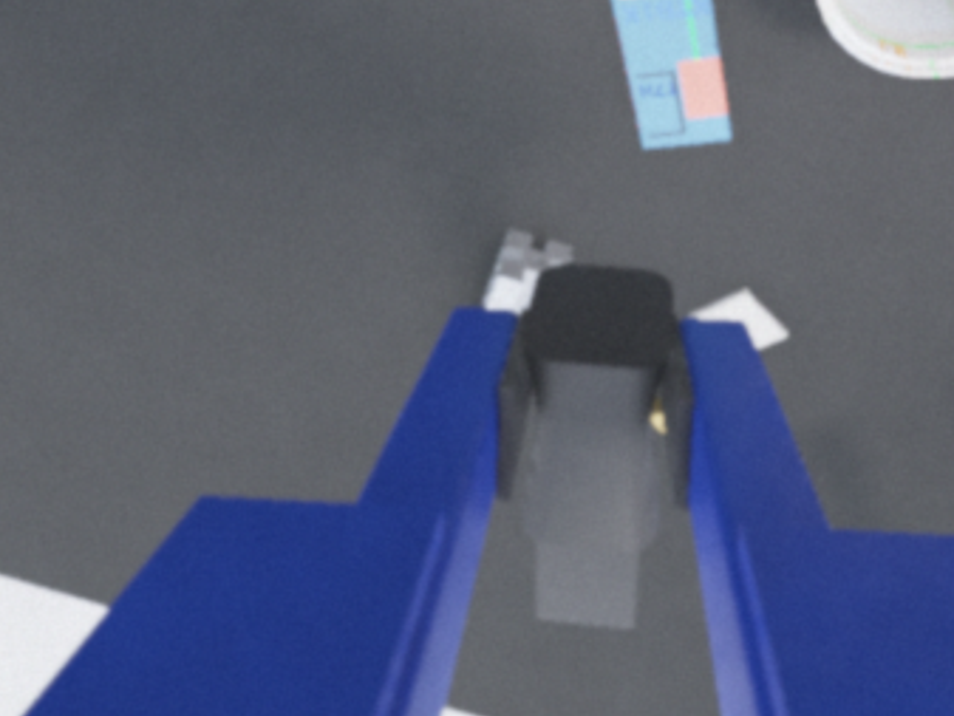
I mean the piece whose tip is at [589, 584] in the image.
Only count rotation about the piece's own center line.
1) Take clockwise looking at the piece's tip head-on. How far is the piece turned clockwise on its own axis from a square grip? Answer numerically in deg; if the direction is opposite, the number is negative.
-3
